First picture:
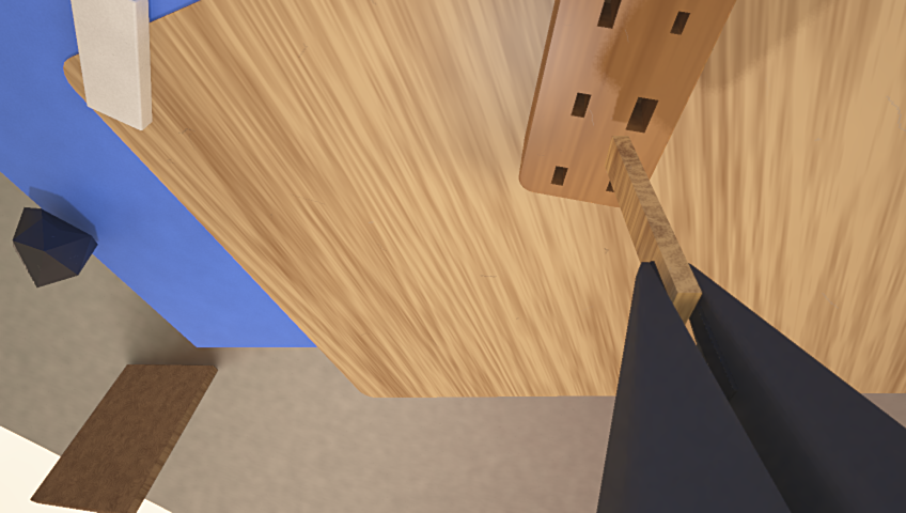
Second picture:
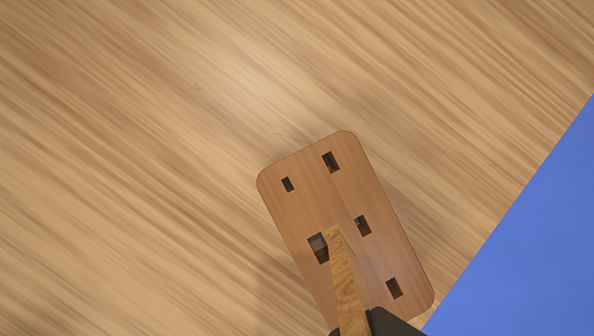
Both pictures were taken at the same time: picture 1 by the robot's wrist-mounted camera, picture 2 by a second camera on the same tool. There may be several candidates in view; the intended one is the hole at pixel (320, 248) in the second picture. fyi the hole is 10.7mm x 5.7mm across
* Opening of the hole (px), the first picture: (641, 115)
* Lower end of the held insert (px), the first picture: (616, 151)
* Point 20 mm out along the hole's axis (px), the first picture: (647, 156)
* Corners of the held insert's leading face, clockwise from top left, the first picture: (612, 135), (628, 135), (620, 165), (604, 165)
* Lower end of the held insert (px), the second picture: (339, 239)
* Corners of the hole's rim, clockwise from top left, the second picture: (306, 238), (320, 231), (334, 257), (320, 265)
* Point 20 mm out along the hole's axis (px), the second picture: (329, 265)
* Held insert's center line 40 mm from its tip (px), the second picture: (357, 314)
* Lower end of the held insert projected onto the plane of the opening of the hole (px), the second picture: (331, 230)
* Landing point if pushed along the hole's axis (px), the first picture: (614, 123)
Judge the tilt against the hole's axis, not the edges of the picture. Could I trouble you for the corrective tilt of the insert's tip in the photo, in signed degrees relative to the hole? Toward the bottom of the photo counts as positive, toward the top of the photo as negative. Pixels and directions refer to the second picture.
+8°
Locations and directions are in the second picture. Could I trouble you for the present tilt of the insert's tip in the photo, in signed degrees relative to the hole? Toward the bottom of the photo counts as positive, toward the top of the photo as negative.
-8°
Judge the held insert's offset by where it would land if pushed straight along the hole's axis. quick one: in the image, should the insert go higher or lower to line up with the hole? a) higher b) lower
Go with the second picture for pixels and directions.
b
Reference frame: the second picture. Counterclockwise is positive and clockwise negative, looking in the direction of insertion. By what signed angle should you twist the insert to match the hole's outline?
-5°
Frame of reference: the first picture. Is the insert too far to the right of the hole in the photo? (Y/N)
N
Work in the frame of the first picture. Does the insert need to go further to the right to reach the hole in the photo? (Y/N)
Y
